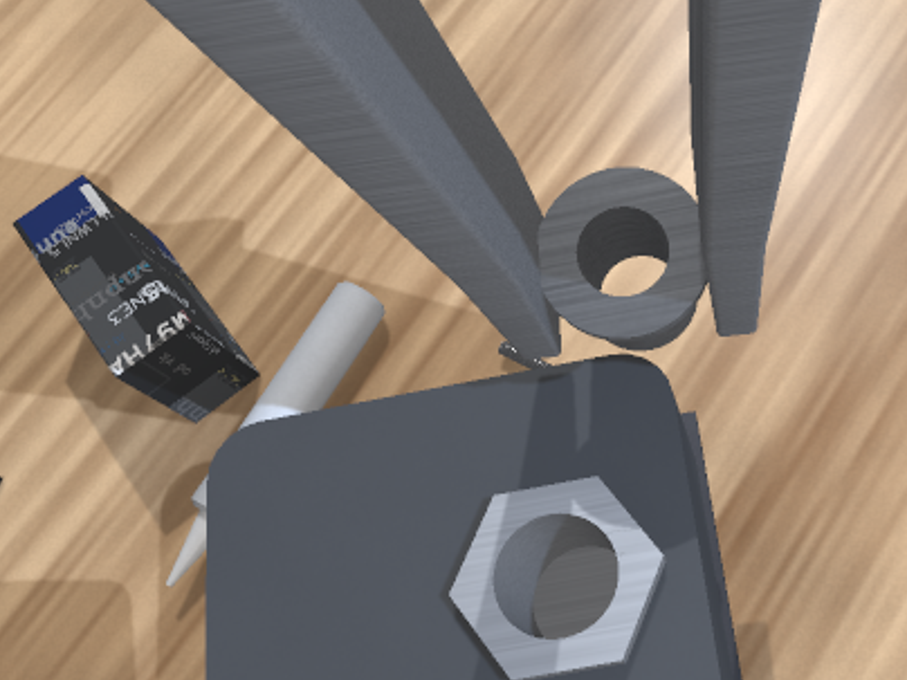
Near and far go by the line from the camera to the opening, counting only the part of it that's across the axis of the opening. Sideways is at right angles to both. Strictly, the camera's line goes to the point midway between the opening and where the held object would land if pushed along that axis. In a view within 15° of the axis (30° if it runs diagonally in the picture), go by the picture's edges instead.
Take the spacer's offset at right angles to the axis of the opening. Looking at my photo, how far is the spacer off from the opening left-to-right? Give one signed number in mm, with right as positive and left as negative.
+32 mm
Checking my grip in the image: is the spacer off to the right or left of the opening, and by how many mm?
Right, 32 mm
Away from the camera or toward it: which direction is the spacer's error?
Away from the camera.
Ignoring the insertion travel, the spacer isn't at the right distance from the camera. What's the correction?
Bring it closer to the camera.
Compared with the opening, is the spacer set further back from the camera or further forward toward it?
Further back
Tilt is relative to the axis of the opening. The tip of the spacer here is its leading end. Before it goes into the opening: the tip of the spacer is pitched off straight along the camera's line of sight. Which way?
Away from the lens
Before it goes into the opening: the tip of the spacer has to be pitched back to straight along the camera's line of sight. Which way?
Toward the lens
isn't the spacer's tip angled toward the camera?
no
